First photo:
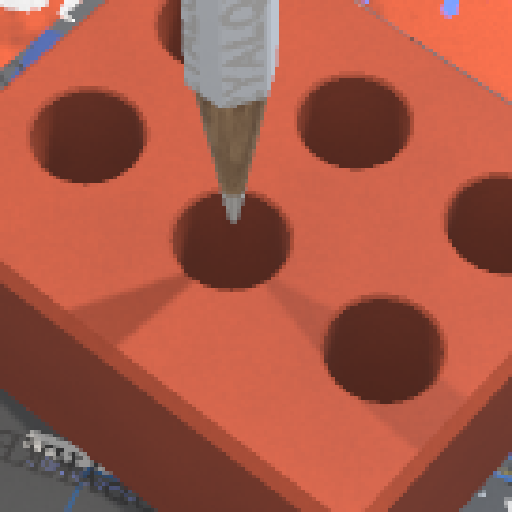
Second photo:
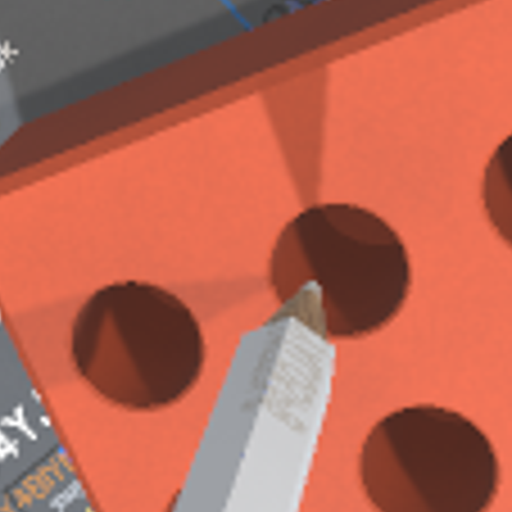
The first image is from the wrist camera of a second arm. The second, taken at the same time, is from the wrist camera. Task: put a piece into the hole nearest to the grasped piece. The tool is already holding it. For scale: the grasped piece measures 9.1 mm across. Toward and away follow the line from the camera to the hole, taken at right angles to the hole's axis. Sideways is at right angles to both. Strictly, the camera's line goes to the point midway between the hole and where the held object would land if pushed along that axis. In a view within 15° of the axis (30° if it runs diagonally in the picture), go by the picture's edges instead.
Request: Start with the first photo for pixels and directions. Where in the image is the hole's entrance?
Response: (231, 238)
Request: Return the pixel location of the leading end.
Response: (233, 219)
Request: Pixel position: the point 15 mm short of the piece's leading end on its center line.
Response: (232, 117)
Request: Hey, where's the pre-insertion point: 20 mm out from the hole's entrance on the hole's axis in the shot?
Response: (229, 111)
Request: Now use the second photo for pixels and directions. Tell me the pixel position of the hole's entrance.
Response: (337, 271)
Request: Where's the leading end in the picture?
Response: (313, 284)
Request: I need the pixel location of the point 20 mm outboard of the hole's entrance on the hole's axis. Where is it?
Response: (305, 343)
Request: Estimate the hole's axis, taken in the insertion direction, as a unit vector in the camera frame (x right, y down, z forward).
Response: [0.26, -0.33, 0.91]
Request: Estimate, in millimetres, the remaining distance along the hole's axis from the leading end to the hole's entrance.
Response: 5 mm
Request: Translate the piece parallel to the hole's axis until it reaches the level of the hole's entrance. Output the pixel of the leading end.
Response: (321, 266)
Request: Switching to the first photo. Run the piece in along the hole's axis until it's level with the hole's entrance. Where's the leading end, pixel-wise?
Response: (233, 250)
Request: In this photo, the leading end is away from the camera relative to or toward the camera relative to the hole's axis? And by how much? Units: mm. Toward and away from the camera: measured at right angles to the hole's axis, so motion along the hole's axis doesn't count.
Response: Toward, 2 mm
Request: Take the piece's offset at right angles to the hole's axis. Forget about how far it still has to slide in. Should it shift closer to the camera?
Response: No
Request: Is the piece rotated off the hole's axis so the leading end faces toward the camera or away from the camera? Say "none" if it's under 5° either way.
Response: none
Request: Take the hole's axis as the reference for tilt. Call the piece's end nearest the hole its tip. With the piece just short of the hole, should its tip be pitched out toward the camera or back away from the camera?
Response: Back away from the camera
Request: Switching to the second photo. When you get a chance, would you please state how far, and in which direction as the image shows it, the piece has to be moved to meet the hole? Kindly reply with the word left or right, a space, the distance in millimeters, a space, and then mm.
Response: right 2 mm
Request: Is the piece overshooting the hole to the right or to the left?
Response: left
